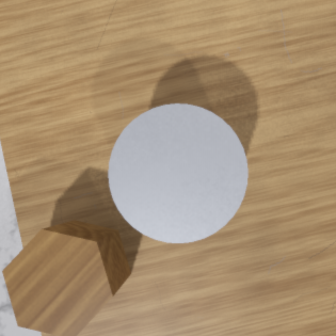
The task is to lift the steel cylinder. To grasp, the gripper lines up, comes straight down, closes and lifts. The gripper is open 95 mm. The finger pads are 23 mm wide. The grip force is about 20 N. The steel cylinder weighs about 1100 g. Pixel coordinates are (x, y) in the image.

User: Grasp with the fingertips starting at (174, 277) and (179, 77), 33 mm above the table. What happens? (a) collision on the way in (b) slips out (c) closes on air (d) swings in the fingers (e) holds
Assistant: e
